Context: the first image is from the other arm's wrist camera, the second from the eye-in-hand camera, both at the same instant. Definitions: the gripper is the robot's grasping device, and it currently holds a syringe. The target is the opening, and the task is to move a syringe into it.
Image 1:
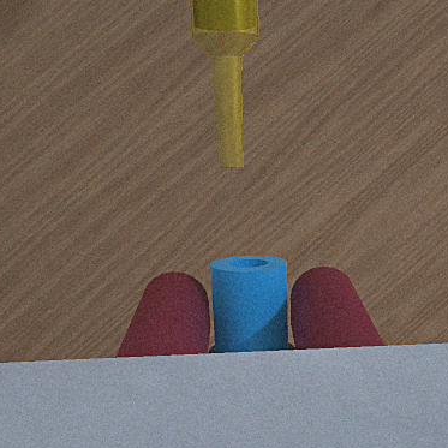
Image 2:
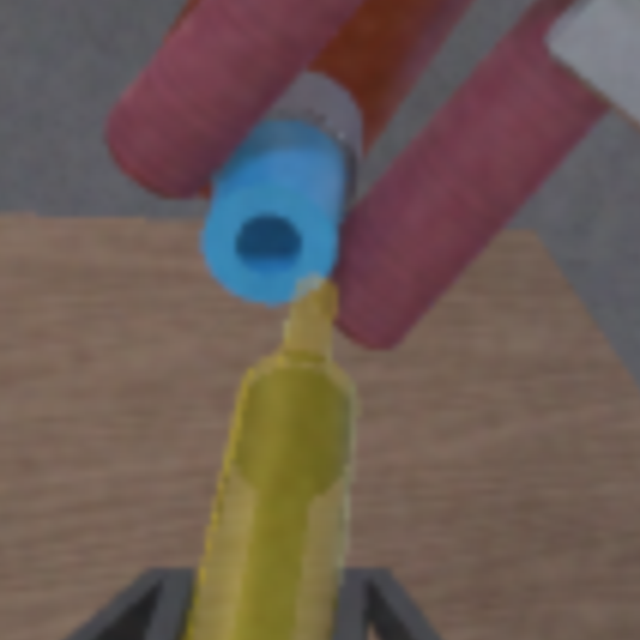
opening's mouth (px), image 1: (248, 263)
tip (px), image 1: (231, 167)
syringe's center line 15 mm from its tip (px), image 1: (227, 72)
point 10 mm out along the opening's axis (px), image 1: (246, 211)
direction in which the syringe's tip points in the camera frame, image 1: [0.02, 0.95, 0.32]
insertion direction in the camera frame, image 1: [0.02, 0.95, 0.31]
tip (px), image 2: (315, 292)
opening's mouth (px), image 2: (269, 244)
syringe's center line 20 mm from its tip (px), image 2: (298, 402)
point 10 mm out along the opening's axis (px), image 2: (259, 288)
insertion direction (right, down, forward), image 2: [0.00, -0.34, 0.94]
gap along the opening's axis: 18.4 mm
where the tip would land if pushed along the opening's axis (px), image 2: (328, 211)
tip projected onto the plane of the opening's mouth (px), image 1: (235, 272)
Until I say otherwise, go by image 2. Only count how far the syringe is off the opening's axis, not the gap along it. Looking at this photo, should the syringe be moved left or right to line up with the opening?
It should be moved left.
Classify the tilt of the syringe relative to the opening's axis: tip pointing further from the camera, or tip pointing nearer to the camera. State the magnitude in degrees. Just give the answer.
0 degrees
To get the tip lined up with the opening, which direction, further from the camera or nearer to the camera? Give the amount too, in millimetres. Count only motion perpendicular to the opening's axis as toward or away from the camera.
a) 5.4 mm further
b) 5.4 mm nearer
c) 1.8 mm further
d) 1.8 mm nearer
a
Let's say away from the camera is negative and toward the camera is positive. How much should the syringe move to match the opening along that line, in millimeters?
-5.4 mm
